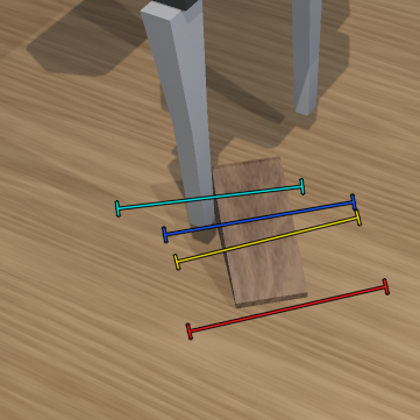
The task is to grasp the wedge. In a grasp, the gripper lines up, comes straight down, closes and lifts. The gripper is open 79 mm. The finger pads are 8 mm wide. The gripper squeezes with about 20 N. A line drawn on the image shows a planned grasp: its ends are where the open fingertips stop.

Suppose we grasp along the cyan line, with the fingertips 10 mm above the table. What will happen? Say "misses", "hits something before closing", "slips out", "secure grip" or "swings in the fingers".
slips out
